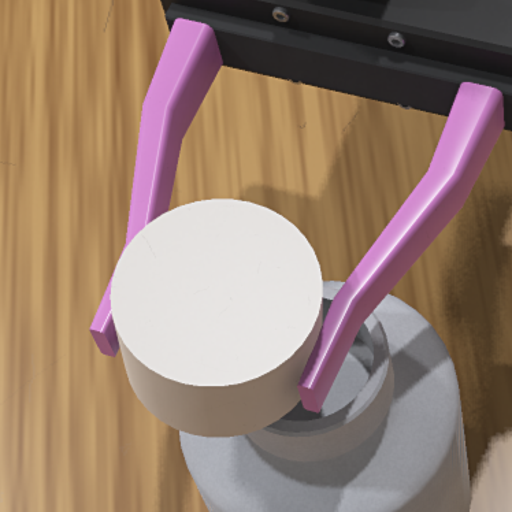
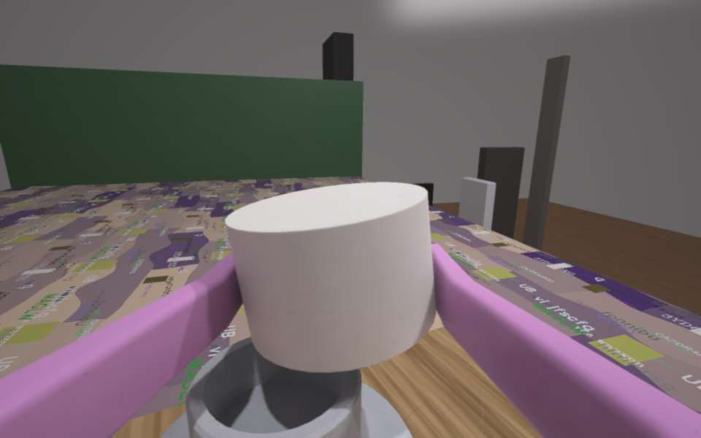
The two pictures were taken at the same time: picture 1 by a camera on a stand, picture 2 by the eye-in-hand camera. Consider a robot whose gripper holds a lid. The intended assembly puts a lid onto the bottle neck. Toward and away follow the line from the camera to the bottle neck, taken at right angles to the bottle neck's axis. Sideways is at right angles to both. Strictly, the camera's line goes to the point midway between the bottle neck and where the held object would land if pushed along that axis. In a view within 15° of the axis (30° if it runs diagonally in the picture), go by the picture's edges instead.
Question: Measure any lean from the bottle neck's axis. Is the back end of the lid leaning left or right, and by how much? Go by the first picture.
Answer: Right, 6.1°
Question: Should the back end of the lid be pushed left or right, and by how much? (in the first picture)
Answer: Left, 6.1°
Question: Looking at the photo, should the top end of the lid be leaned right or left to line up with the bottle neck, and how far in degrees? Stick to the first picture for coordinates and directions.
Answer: Left, 6.1°
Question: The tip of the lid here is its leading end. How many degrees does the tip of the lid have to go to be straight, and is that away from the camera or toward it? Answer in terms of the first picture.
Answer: 4.5°, toward the camera
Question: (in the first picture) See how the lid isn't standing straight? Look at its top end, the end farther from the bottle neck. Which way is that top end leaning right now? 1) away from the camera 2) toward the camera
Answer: 2
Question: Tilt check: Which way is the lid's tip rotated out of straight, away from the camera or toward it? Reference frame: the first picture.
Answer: The tip is rotated 4.5° away from the camera.
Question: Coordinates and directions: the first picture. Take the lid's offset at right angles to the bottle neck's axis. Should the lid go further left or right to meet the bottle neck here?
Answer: right
